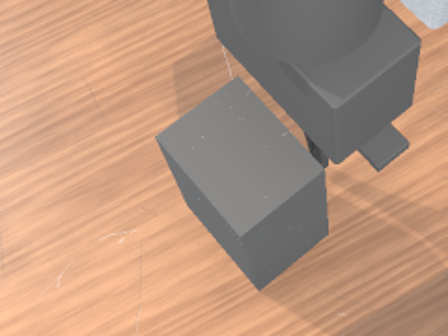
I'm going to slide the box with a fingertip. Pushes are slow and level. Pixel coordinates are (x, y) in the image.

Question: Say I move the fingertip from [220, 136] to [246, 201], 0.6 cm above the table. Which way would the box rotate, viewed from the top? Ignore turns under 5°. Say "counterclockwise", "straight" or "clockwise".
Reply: straight
